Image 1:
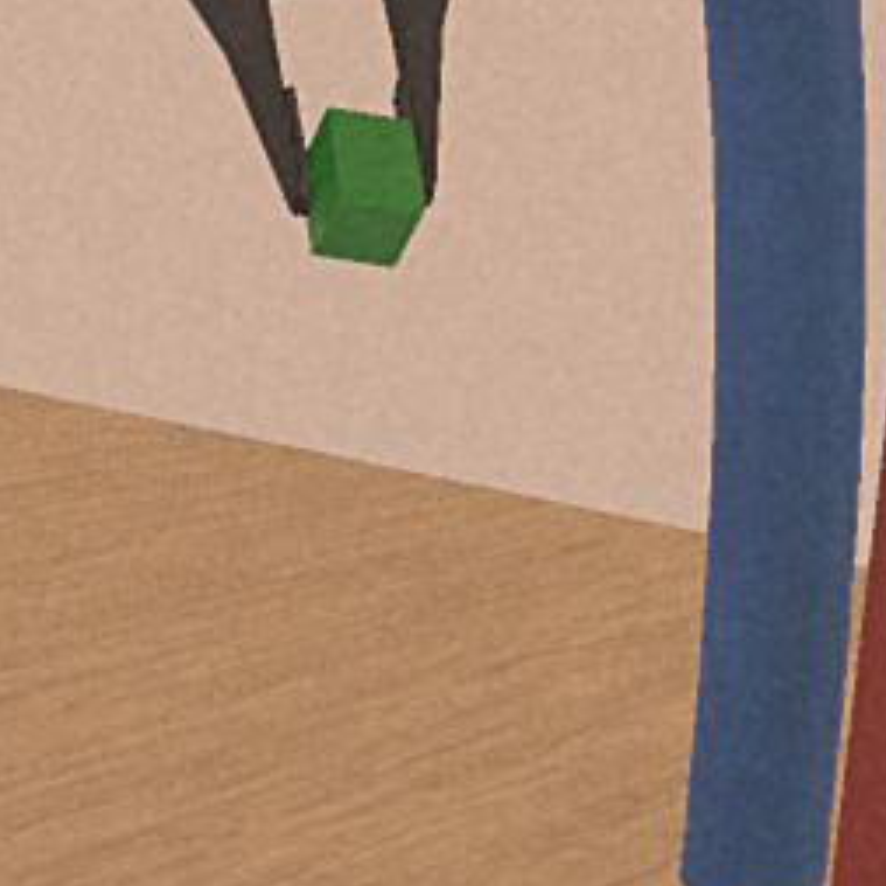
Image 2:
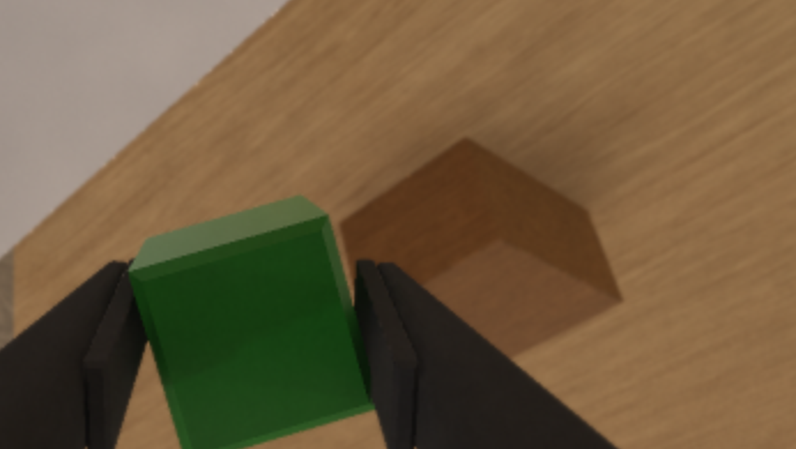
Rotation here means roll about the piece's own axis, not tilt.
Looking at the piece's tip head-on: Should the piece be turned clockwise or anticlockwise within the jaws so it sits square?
Anticlockwise

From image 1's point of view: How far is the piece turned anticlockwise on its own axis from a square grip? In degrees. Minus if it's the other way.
-16

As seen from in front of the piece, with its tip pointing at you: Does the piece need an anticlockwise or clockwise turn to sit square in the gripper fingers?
Anticlockwise
